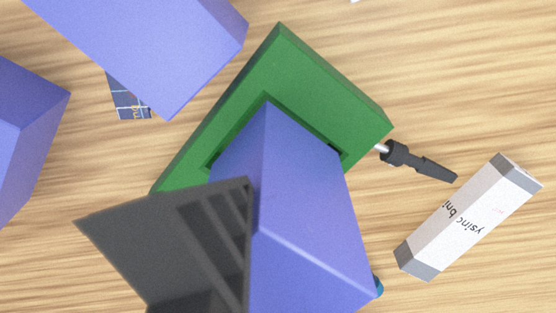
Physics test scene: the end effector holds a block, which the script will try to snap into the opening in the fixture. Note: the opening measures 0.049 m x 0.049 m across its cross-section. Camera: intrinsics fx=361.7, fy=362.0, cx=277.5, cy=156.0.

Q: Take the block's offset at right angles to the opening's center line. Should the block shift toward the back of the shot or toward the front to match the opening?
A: Toward the back
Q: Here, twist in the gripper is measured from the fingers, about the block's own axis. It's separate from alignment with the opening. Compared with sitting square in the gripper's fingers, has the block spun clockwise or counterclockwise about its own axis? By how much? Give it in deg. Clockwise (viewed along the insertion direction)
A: 30 degrees counterclockwise
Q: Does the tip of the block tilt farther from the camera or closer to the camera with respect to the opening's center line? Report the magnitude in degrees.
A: 1 degree closer
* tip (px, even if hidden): (274, 158)
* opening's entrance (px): (273, 161)
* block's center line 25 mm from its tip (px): (274, 188)
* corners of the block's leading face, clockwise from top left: (267, 101), (335, 152), (280, 205), (214, 163)
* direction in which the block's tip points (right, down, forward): [0.00, -0.52, 0.86]
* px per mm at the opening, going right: 2.0
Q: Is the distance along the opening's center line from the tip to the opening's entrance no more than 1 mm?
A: yes
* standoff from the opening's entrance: 0.4 mm
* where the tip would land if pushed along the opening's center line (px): (274, 157)
